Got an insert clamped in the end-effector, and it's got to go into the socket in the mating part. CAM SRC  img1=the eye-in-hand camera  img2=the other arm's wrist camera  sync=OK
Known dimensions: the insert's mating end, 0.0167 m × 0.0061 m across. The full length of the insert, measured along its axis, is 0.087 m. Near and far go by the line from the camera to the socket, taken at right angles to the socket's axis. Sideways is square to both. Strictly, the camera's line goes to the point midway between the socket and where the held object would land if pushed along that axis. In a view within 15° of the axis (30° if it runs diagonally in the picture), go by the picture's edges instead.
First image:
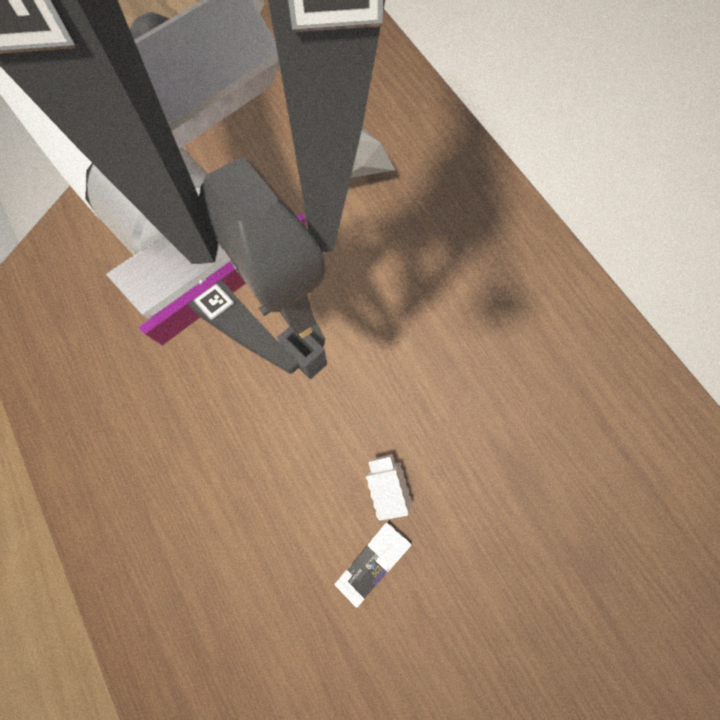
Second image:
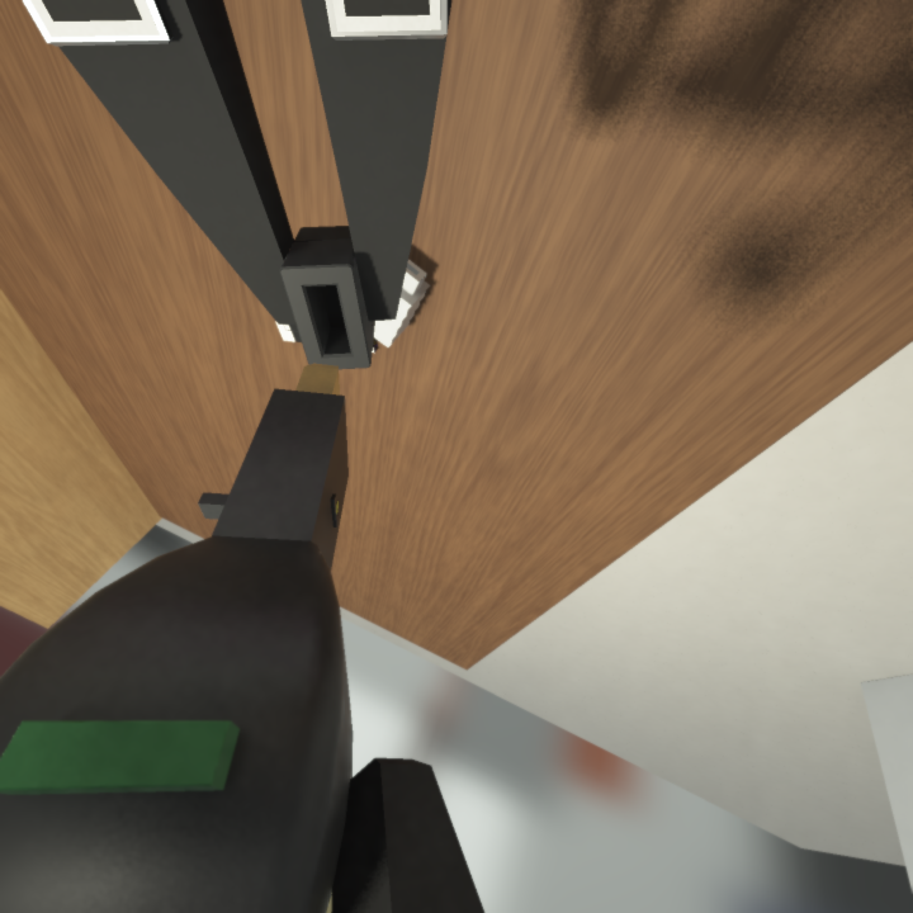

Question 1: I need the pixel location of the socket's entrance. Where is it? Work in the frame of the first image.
x=300, y=343
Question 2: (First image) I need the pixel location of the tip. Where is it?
x=300, y=326
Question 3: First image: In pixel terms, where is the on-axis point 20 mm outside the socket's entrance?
x=294, y=327
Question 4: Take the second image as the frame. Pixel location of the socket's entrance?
x=329, y=323
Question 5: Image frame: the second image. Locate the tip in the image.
x=328, y=390
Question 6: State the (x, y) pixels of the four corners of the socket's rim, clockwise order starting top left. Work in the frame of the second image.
x=304, y=287, x=336, y=286, x=351, y=354, x=323, y=355
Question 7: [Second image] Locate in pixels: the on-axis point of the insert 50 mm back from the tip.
x=258, y=640
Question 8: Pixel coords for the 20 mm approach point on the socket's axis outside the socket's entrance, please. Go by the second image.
x=317, y=372
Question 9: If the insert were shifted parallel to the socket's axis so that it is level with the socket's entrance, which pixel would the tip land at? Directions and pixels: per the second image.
x=340, y=333
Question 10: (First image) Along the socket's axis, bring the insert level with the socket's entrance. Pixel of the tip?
x=305, y=344
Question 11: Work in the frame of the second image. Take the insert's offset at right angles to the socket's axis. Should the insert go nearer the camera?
Yes
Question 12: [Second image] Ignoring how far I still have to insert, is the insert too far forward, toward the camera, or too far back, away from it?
It's too far back.
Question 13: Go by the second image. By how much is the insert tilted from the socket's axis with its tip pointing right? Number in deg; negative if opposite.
2
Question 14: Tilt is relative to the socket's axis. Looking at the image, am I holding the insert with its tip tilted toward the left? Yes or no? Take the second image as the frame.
No
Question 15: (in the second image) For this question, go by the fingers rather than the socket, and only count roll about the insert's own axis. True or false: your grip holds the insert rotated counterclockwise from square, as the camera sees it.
True
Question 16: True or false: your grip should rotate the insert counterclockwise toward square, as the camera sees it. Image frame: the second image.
False
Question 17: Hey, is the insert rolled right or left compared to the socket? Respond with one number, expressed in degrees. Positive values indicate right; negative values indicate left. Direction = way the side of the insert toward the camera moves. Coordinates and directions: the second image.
9
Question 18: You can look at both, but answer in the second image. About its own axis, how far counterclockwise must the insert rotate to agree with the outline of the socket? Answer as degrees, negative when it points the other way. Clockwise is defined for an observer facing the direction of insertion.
9
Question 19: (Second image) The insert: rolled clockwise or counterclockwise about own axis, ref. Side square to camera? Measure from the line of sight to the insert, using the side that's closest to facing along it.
counterclockwise
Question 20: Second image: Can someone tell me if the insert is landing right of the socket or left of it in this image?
It's landing right of it.
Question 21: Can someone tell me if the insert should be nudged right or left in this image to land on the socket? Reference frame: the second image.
It should be nudged left.
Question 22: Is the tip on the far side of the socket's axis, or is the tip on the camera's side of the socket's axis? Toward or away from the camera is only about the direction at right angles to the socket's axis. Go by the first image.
camera's side
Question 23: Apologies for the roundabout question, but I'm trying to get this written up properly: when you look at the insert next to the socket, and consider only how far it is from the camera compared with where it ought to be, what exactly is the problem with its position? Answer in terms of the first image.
It's too close to the camera
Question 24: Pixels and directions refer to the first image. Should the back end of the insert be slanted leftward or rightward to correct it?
It should be slanted rightward.
